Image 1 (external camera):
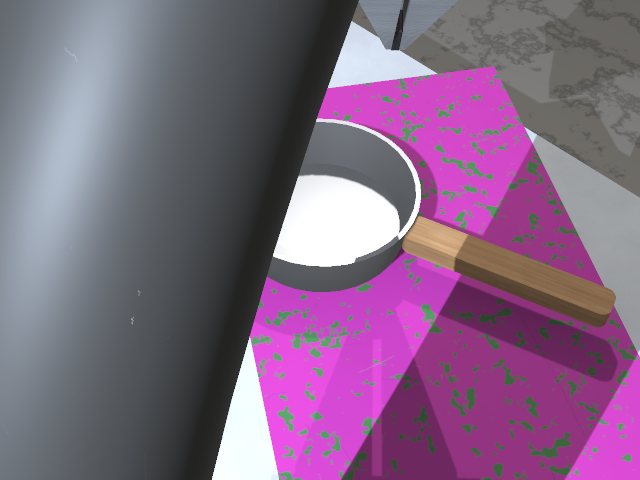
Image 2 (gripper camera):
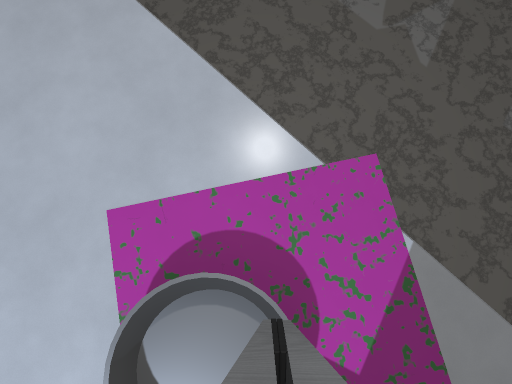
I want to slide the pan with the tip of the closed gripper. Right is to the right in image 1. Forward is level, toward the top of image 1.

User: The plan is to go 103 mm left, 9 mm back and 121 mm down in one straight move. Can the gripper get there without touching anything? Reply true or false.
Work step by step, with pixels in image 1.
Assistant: Path of the gripper's tip: [394, 39] to [238, 180]
Height above the table: 137 mm to 16 mm
After 140 mm, a finger hits the pan at [247, 153].
Answer: false
